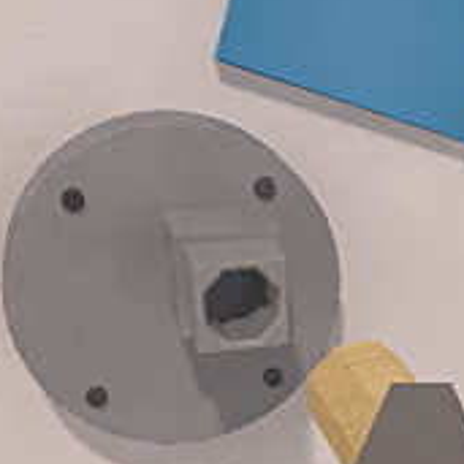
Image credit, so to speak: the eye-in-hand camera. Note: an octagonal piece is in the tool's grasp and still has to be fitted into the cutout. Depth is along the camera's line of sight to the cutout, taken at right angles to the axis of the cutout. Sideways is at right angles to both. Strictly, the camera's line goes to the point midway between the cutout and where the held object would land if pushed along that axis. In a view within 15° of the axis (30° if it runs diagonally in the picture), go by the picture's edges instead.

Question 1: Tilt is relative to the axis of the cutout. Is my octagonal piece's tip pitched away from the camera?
No.
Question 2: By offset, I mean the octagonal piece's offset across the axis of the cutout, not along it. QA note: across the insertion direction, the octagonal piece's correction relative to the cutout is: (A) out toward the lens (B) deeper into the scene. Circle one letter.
B
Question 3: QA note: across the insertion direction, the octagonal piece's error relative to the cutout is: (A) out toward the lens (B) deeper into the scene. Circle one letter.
A
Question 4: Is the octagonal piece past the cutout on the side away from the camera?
No
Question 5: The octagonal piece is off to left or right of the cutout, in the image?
Right
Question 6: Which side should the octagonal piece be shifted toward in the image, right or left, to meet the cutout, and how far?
Left, 10.3 mm
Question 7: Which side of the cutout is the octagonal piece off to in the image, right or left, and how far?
Right, 10.3 mm
